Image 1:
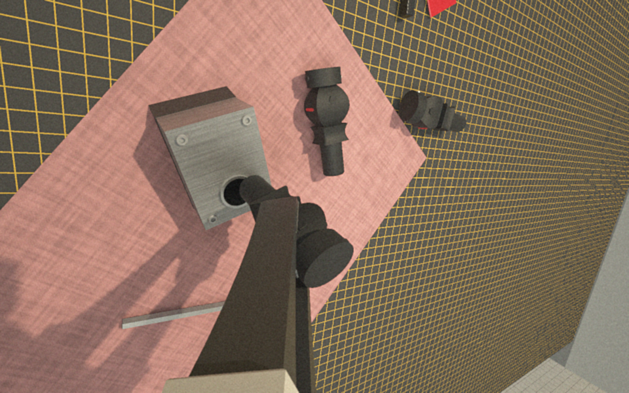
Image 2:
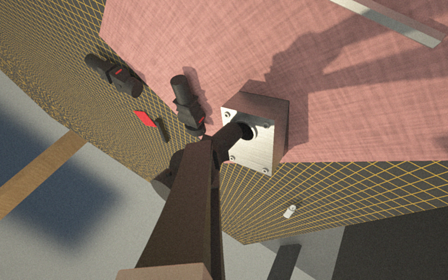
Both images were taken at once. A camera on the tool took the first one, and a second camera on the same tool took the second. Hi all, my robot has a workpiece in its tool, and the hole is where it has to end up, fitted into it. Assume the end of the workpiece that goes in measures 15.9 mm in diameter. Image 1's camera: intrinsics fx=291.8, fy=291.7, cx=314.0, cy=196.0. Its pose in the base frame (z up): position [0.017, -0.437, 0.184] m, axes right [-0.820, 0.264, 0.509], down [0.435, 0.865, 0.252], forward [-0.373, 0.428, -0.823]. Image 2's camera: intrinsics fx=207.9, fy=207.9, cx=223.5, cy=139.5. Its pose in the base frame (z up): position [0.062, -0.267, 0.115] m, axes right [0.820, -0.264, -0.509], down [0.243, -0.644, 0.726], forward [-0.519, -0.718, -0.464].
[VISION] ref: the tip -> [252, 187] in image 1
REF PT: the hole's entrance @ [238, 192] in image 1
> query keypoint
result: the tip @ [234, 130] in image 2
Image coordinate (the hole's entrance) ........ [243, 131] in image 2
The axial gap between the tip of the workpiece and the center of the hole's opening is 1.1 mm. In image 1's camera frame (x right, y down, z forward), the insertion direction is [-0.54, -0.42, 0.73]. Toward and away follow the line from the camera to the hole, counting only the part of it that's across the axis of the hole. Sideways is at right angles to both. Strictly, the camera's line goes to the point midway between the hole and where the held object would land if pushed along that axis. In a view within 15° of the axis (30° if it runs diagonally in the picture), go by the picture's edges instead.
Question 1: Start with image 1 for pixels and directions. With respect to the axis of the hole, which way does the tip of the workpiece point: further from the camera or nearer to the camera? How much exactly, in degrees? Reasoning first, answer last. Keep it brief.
If it were straight, the workpiece would be seen about 33° from end-on
It's seen about 37° from end-on
Its tail end leans 37 - 33 = 4° further from the camera, so its tip points nearer to the camera
Answer: 4° nearer

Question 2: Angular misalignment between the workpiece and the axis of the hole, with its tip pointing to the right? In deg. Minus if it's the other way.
-1
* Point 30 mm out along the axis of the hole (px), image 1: [260, 218]
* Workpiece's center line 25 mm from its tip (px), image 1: [273, 208]
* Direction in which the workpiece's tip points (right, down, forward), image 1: [-0.58, -0.45, 0.68]
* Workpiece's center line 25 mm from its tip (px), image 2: [214, 148]
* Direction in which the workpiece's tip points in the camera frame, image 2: [0.58, -0.53, 0.62]
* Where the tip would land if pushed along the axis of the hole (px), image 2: [235, 129]
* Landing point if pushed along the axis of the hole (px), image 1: [251, 186]
